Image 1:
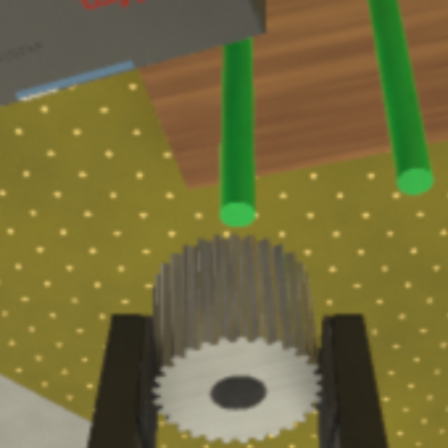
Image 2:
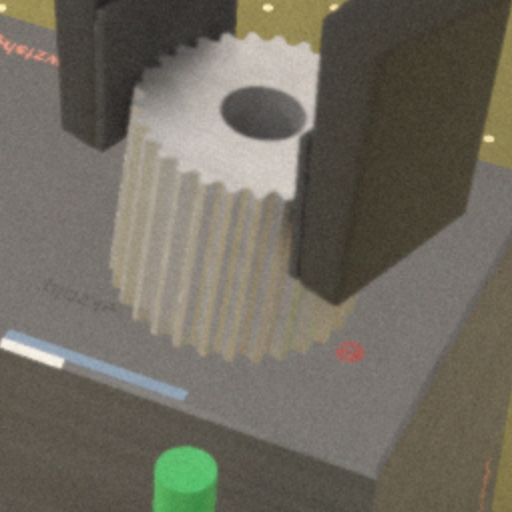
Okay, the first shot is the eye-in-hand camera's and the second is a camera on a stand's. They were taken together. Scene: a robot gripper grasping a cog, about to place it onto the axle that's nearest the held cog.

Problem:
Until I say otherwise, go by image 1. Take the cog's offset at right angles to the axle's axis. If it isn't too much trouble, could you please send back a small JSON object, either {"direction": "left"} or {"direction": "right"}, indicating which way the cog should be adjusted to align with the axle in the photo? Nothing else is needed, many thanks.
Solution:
{"direction": "right"}
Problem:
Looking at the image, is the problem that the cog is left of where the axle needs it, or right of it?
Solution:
It's left of it.
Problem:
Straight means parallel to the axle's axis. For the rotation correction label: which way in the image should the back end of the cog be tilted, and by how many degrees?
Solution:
Left, 3.0°
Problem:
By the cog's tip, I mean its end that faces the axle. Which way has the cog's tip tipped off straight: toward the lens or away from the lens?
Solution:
Away from the lens, by 4.7°.
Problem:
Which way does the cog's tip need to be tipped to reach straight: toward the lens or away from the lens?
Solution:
Toward the lens, by 4.7°.
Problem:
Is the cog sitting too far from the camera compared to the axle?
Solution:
No
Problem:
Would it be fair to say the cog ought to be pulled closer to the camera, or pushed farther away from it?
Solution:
pushed
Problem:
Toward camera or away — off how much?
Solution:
6.1 mm toward the camera.
